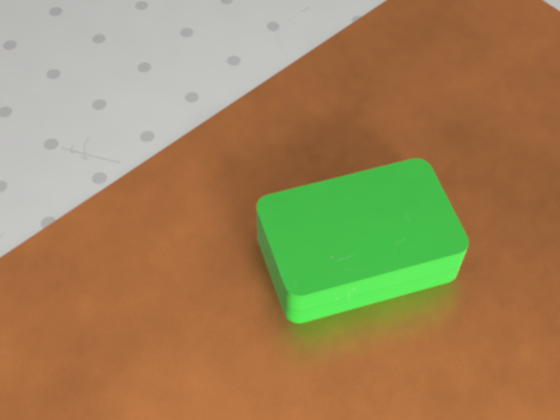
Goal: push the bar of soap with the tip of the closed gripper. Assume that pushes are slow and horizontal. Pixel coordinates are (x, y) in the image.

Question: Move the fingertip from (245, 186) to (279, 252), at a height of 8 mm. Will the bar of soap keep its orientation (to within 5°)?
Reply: No
